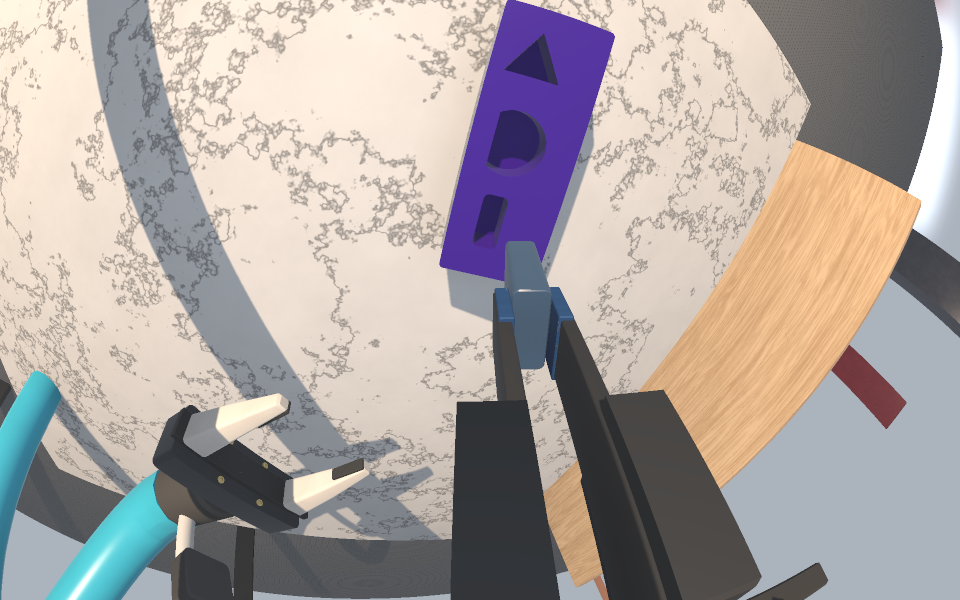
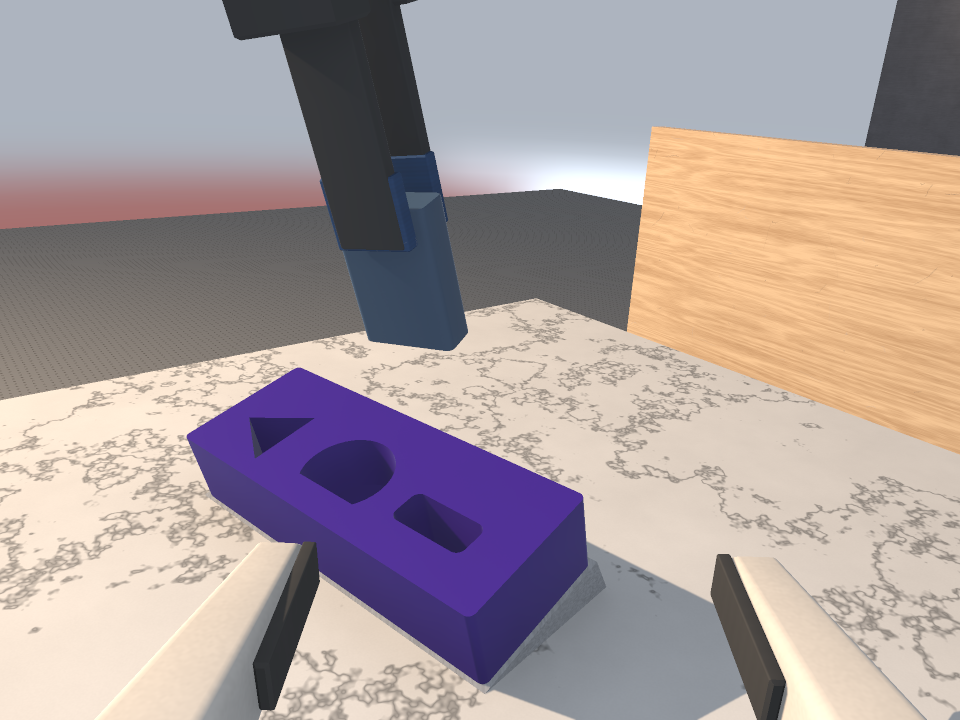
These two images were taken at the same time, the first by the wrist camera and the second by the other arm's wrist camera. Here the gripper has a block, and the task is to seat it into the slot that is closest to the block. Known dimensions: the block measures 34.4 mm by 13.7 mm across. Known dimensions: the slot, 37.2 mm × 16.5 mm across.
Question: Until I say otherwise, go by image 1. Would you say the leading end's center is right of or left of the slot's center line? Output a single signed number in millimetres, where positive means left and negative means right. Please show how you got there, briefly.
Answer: Leading end at (519, 274), slot at (490, 222)
Gap along the axis ≈ 77.4 mm
Pushed straight in, it lands at (507, 222)
Its miss has a component of 16.9 px right
Scale that way ≈ 1.51 px/mm
Offset = 16.9 / 1.51 = 11.2 mm
Answer: -11.2
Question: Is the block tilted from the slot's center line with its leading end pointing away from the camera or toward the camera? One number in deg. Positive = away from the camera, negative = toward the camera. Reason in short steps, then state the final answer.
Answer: If it were straight, the block would be seen about 27° from end-on
It's seen about 25° from end-on
Its tail end leans 27 - 25 = 2° toward the camera, so its leading end points away from the camera
Answer: +2
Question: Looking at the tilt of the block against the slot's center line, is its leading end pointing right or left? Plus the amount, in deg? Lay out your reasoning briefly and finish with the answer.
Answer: Leading end at (519, 274)
30 mm back along its center line: (524, 306)
If it were straight, that would be at (526, 308)
The difference has a component of 1.2 px left
At about 2.48 px/mm, that's 1.2 / 2.48 = 0.5 mm
Its tail end leans asin(0.5 / 30) = 1° that way, so its leading end points right
Answer: 1 degree right
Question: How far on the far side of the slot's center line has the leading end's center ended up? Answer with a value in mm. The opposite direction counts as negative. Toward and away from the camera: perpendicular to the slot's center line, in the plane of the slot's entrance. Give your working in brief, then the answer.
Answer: Image 1: leading end at (519, 274), slot at (490, 222)
Image 2: leading end at (417, 336), slot at (437, 521)
Let g be the gap along the axis, d the offset away from image 1's camera, and s the offset to the right in image 1
s ≈ 11.2 mm
In image 1 it looks 25.9 mm out along the axis: 0.32 g + 0.95 d - 0.07 s = 25.9
In image 2 it looks 61.8 mm out along the axis: 0.72 g - 0.33 d + 0.61 s = 61.8
Solving: g = 77.3 mm, d = 2.1 mm
Answer: +2.1
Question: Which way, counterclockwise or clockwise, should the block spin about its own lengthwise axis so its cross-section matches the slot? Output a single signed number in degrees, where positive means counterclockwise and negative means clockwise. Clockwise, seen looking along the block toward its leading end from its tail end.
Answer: -14
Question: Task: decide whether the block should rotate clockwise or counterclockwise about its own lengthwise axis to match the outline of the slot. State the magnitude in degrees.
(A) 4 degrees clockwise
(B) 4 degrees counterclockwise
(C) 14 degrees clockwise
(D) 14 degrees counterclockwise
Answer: C
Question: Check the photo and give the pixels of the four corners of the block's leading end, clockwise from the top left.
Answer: (506, 241), (534, 241), (530, 305), (504, 305)
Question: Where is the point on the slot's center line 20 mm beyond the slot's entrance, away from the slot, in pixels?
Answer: (491, 232)
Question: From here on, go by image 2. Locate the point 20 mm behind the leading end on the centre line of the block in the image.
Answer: (405, 284)
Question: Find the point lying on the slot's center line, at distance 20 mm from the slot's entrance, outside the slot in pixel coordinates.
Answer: (428, 483)
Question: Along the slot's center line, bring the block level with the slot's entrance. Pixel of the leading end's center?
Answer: (451, 502)
